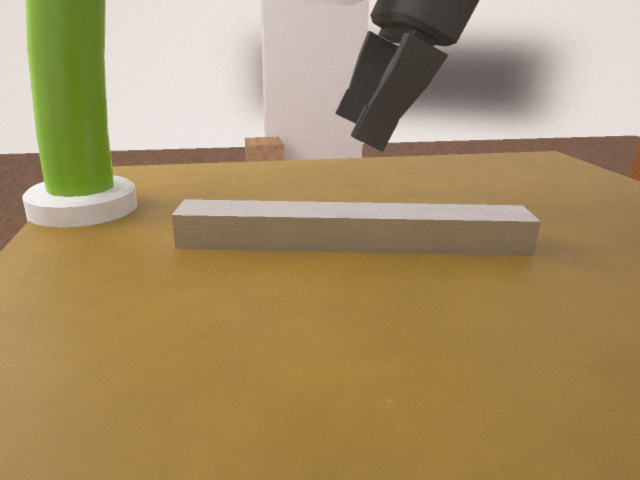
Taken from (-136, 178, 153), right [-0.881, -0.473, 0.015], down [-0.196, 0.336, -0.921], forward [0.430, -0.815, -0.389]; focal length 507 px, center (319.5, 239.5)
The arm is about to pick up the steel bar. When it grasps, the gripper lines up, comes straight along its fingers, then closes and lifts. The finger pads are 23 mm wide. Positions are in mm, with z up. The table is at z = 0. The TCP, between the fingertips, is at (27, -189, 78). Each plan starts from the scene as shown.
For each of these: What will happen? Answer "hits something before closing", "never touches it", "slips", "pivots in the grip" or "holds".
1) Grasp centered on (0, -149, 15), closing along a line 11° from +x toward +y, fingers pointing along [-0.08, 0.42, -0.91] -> hits something before closing
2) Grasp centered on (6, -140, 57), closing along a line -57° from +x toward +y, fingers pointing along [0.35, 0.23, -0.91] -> never touches it
